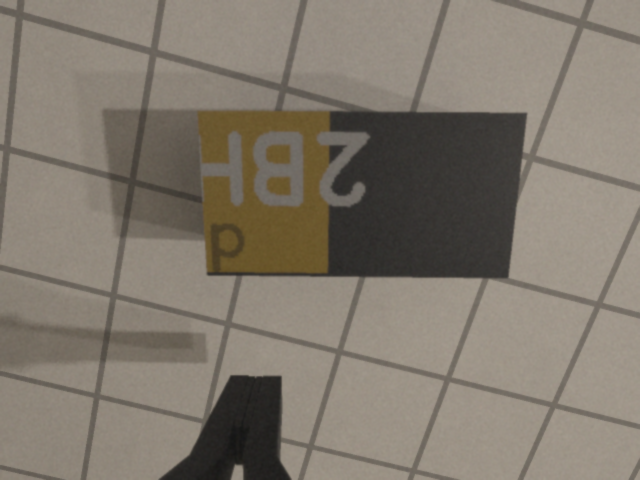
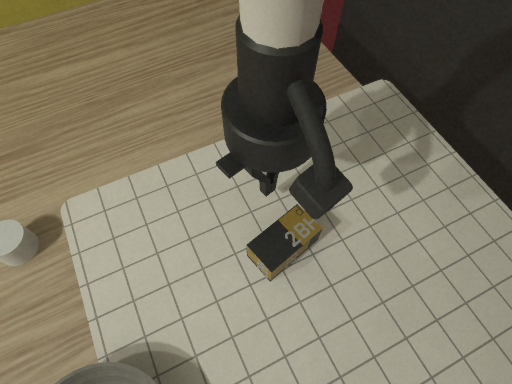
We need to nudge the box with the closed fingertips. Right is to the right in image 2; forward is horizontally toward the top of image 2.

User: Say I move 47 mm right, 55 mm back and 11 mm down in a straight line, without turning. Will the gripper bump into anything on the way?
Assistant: Yes
